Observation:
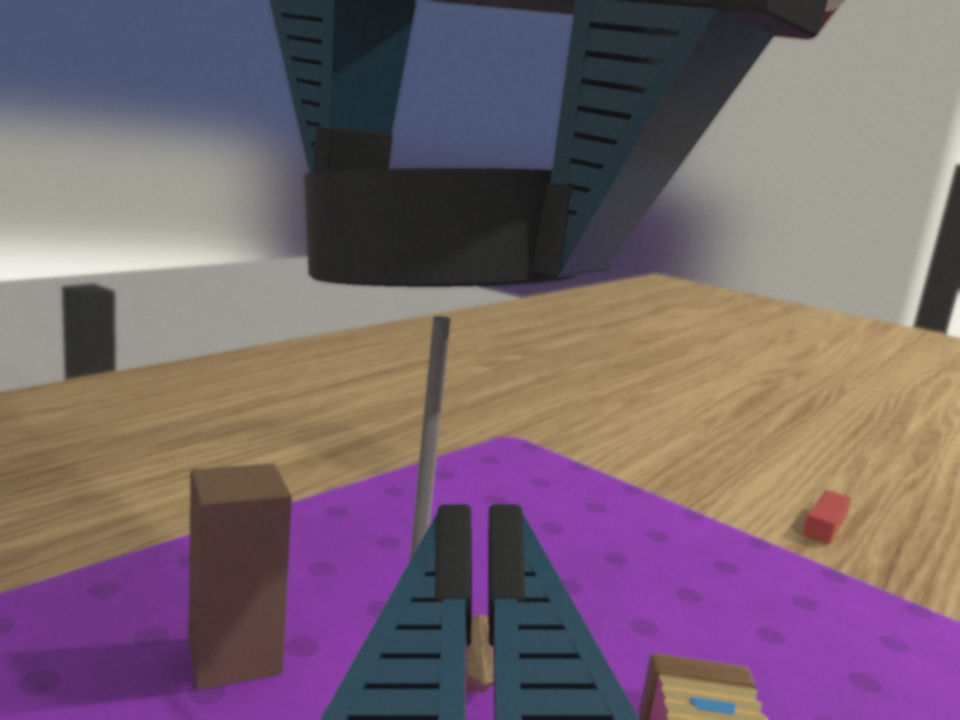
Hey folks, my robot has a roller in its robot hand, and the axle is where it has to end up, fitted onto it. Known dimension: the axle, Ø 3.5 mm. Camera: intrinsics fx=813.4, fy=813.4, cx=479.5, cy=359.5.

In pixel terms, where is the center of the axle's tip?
(441, 318)
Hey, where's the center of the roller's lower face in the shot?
(445, 275)
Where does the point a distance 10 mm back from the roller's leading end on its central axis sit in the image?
(444, 222)
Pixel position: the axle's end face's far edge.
(442, 316)
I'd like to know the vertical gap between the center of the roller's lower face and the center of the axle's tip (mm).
9 mm
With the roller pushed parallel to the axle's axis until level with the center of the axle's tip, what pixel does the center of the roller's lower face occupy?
(441, 319)
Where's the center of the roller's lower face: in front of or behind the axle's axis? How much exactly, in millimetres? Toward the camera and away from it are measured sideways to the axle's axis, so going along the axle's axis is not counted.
In front, 1 mm
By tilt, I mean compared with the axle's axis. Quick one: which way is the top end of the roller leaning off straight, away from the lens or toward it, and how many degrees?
Away from the lens, 6°
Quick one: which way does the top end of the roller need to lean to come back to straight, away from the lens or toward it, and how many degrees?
Toward the lens, 6°
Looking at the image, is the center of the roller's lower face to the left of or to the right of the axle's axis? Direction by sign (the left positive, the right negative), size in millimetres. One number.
0
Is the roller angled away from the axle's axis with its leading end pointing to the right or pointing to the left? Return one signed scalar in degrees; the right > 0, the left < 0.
+7
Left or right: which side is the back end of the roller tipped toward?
Left
